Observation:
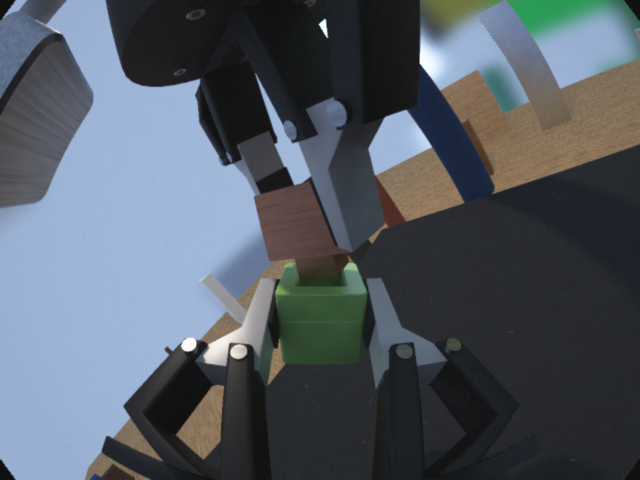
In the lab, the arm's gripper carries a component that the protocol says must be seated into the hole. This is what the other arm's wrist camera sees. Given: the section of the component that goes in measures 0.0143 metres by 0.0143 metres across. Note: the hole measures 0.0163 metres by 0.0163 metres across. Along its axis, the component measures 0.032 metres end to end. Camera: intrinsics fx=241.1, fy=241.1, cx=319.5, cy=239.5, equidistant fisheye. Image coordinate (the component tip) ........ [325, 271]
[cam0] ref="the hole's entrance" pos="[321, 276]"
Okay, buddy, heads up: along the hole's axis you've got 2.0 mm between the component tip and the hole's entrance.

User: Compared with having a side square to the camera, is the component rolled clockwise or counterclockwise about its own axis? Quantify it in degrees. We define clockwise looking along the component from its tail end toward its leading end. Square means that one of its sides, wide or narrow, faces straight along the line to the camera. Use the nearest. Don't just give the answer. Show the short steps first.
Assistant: Across its leading end, its midline runs from [308, 272] to [342, 269]
Square to the camera, that would run from [307, 275] to [343, 267]
So it's rolled about 25° clockwise
Final answer: clockwise, 25°
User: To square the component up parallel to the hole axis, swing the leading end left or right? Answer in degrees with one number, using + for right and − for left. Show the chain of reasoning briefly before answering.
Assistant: Leading end at [325, 271]
30 mm back along its center line: [307, 189]
If it were straight, that would be at [325, 187]
The difference has a component of 18.6 px left
At about 2.93 px/mm, that's 18.6 / 2.93 = 6.3 mm
Its tail end leans asin(6.3 / 30) = 12° that way, so its leading end points right
Final answer: -12
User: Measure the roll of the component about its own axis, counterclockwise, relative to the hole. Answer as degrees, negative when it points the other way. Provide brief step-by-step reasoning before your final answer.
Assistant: Across its leading end, its midline runs from [308, 272] to [342, 269]
Matched to the hole, that would run from [307, 274] to [343, 267]
So it's rolled about 22° clockwise
Final answer: -22
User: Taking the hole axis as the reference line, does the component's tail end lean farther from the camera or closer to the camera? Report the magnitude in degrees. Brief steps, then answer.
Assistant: If it were straight, the component would be seen about 68° from end-on
It's seen about 73° from end-on
Its tail end leans 73 - 68 = 5° farther from the camera, so its leading end points closer to the camera
Final answer: farther, 5°
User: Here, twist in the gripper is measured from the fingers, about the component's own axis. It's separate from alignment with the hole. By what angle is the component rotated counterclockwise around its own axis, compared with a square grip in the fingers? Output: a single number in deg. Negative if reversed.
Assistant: 32
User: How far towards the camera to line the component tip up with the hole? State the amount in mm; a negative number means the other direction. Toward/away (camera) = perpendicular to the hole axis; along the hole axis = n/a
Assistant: 0.2
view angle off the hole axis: 67°
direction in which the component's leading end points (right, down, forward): [0.21, 0.96, 0.17]
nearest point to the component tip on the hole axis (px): [321, 271]
